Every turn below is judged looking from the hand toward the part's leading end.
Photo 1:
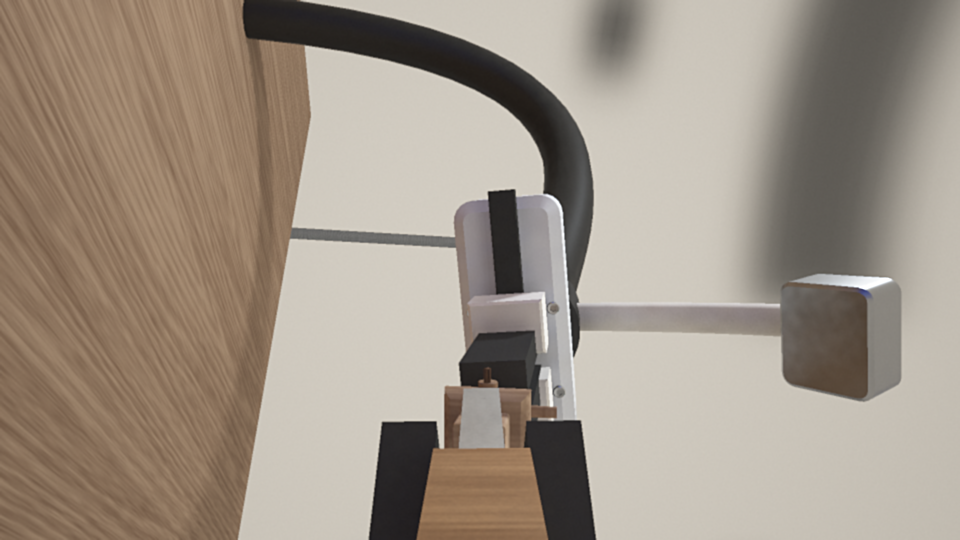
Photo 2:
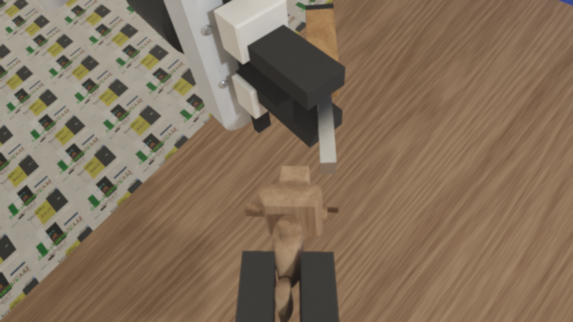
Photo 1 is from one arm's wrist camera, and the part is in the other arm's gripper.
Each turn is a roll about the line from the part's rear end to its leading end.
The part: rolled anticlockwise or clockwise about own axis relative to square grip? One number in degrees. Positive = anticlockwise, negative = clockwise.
5.0
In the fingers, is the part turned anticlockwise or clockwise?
anticlockwise
